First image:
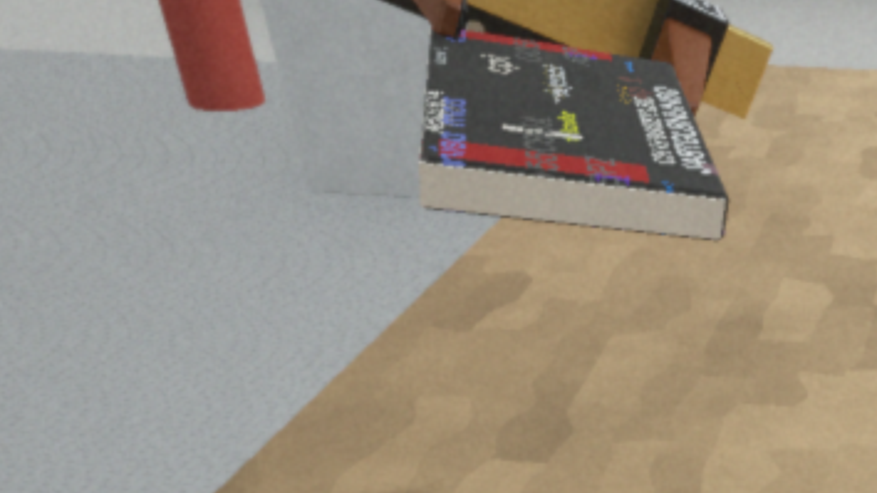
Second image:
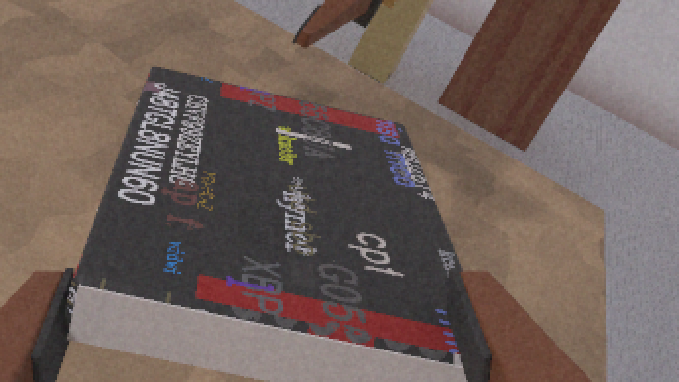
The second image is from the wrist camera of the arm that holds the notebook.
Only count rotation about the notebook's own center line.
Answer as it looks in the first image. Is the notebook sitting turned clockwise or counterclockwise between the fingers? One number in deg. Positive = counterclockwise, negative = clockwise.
14
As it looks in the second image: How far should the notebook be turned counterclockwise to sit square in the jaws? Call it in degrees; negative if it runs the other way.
14
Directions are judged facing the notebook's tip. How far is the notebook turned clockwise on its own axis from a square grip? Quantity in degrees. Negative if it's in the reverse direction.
-14
